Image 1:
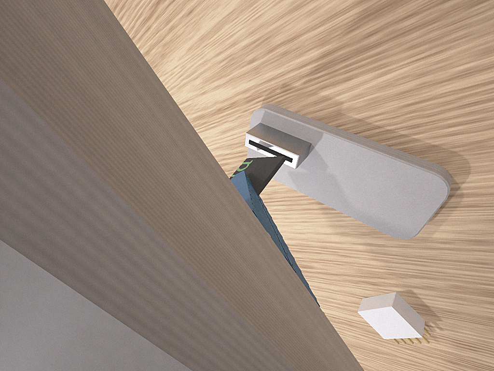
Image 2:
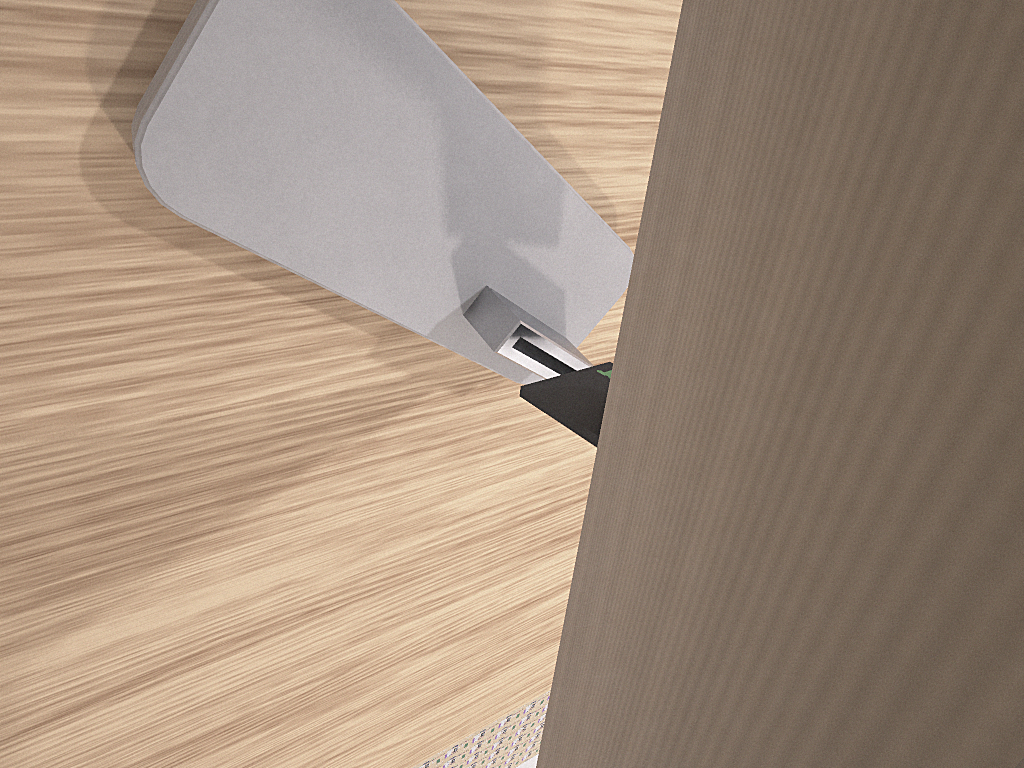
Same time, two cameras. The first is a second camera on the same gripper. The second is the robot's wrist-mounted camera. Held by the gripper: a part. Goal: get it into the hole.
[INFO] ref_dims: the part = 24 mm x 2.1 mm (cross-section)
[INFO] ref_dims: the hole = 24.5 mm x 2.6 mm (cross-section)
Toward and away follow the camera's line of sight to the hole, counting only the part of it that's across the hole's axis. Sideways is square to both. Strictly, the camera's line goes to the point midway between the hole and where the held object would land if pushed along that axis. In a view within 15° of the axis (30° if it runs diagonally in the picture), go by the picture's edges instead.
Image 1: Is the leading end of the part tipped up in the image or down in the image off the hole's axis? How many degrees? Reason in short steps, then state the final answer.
Leading end at [265, 158]
10 mm back along its center line: [253, 172]
If it were straight, that would be at [253, 169]
The difference has a component of 2.9 px down in the image
At about 2.24 px/mm, that's 2.9 / 2.24 = 1.3 mm
Its rear end leans asin(1.3 / 10) = 7° that way, so its leading end points up in the image
Final answer: up, 7 degrees
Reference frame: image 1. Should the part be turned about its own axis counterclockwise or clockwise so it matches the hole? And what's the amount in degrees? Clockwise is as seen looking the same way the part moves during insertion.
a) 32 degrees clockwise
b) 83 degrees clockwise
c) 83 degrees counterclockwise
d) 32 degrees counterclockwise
a
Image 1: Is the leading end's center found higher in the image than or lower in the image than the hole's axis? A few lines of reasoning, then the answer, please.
Leading end at [265, 158], hole at [269, 150]
Gap along the axis ≈ 6.3 mm
Pushed straight in, it lands at [272, 152]
Its miss has a component of 2.8 px down in the image
Scale that way ≈ 2.08 px/mm
Offset = 2.8 / 2.08 = 1.3 mm
Final answer: lower
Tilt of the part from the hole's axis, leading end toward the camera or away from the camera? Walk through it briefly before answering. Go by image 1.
Leading end at [265, 158]
10 mm back along its center line: [253, 172]
If it were straight, that would be at [253, 169]
The difference has a component of 3.0 px away from the camera
At about 1.53 px/mm, that's 3.0 / 1.53 = 2.0 mm
Its rear end leans asin(2.0 / 10) = 12° that way, so its leading end points toward the camera
Final answer: toward
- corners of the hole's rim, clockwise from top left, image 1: [249, 139], [292, 158], [291, 163], [248, 143]
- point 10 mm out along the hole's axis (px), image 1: [258, 160]
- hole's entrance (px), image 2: [551, 362]
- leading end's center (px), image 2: [566, 377]
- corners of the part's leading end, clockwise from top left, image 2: [519, 385], [609, 361], [607, 370], [518, 395]
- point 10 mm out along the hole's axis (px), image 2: [579, 392]
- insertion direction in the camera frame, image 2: [-0.49, -0.59, 0.64]
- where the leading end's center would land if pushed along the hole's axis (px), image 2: [549, 359]
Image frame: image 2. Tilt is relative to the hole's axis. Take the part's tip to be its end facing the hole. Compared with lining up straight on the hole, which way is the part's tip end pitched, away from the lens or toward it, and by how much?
Away from the lens, 3°
